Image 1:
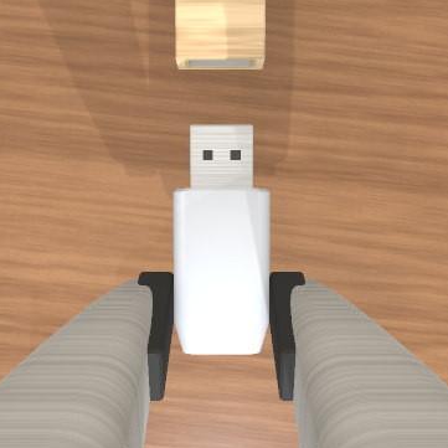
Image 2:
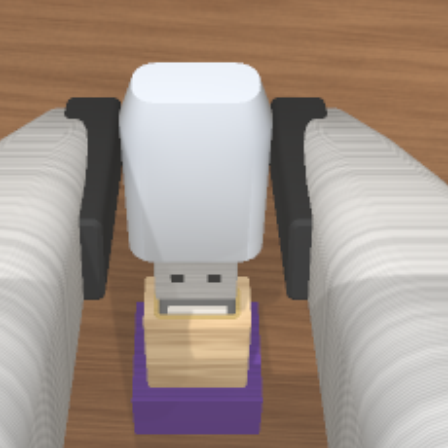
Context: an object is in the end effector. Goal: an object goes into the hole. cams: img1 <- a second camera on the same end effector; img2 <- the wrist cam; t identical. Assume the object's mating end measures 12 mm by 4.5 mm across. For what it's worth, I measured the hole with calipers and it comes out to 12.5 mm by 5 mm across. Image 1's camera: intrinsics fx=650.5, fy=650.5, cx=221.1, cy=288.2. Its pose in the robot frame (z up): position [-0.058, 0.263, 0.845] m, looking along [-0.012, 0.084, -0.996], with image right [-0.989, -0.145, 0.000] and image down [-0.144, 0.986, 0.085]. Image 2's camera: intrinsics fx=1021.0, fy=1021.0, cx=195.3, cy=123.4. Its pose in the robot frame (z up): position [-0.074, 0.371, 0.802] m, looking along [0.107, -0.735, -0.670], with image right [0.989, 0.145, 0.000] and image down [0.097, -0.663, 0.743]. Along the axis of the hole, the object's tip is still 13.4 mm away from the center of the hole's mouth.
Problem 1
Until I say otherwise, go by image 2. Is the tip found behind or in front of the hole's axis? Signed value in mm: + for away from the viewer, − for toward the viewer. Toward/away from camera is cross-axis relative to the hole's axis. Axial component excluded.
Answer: -6

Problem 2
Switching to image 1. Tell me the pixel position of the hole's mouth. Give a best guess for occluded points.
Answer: (220, 63)

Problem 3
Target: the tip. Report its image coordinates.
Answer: (221, 126)

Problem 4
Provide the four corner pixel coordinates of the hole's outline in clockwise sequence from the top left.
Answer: (188, 59), (252, 59), (251, 66), (189, 66)

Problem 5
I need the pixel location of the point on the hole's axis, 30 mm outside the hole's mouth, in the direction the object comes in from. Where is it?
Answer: (220, 214)

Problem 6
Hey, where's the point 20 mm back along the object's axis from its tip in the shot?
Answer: (221, 230)

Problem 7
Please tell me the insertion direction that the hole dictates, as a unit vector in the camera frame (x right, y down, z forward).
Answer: [0.00, -1.00, -0.09]

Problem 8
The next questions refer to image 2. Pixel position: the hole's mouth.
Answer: (197, 301)

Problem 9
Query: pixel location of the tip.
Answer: (195, 286)

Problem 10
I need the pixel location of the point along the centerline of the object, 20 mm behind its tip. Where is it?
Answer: (195, 205)

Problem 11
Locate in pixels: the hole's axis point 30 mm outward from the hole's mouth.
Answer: (197, 187)

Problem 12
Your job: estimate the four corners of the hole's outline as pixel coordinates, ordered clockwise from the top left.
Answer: (159, 288), (235, 288), (235, 315), (158, 315)

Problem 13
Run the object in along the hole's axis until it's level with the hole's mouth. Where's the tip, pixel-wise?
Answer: (195, 333)

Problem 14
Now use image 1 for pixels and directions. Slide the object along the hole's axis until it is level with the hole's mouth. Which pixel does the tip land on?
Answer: (221, 55)
